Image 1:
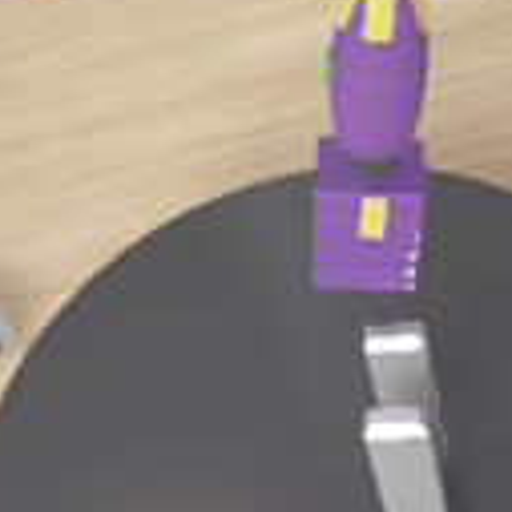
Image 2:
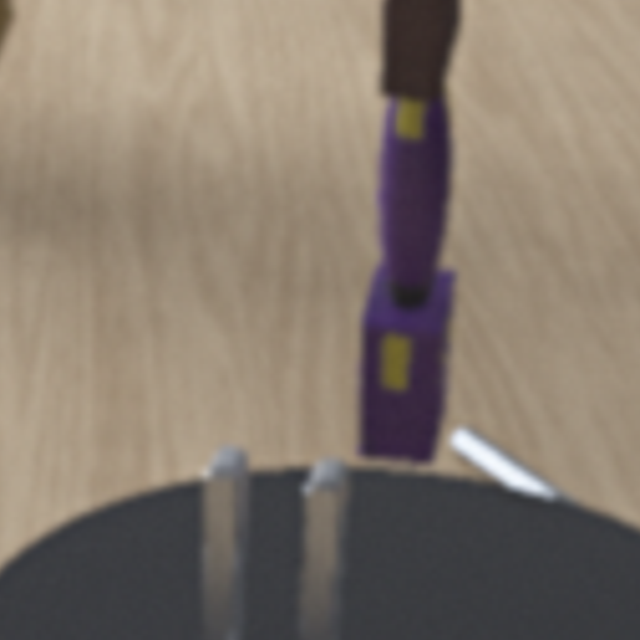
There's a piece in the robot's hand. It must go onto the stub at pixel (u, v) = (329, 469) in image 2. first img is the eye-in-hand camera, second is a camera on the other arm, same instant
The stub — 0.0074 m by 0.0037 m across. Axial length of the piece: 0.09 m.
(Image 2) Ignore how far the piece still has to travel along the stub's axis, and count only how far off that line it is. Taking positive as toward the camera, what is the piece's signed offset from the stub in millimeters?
-2.2 mm

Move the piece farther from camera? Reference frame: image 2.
No

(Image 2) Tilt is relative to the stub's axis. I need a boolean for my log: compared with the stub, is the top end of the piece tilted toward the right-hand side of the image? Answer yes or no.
no

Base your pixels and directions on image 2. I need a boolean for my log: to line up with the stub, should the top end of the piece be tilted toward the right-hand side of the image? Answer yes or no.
yes

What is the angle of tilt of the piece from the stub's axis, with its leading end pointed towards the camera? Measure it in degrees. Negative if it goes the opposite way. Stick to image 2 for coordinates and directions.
-11

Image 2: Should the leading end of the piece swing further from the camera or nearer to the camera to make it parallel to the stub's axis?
nearer

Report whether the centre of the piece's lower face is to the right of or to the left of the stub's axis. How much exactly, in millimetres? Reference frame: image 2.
8.1 mm right

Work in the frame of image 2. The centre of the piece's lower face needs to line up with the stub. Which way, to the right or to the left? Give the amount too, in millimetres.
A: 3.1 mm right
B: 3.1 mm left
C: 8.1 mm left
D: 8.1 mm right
C

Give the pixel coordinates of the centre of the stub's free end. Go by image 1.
(393,331)

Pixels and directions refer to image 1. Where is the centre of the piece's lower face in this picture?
(363,262)

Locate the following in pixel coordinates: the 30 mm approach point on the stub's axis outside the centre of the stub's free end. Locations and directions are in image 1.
(355,158)

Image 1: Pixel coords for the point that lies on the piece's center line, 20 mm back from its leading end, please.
(372,148)

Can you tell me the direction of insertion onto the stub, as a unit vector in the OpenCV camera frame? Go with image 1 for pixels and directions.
[0.18, 0.74, 0.65]

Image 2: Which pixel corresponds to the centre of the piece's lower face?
(402,431)

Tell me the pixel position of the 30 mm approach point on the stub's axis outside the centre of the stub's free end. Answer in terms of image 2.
(344,209)

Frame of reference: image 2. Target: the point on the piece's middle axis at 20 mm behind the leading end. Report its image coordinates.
(410,276)

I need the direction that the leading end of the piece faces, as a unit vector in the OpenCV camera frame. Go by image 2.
[-0.02, 0.70, 0.71]

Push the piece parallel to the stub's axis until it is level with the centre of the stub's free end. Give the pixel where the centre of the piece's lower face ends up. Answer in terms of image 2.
(399,465)

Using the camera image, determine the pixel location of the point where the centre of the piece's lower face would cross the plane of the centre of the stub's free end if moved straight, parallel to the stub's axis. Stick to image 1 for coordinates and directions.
(368,283)
